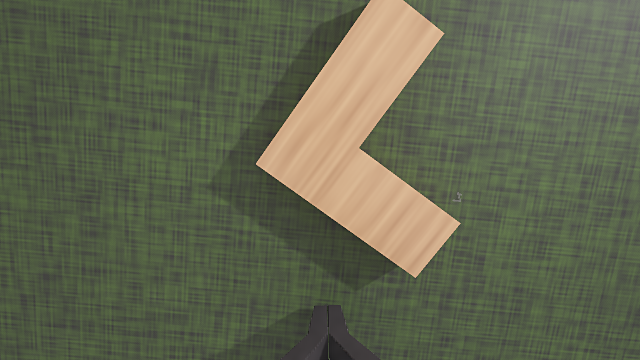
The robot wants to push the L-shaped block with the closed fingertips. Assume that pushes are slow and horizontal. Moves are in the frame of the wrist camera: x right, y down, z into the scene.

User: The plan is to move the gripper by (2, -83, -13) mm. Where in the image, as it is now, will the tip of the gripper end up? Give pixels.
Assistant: (334, 113)

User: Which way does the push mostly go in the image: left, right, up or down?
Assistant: up

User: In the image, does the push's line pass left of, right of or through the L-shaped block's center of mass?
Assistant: Left of it

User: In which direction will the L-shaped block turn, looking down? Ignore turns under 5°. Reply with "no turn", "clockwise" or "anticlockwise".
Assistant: clockwise

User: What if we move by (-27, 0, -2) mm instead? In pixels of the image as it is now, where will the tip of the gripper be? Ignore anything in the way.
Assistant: (260, 323)

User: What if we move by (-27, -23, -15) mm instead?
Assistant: (254, 276)

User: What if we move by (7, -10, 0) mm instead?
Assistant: (345, 296)
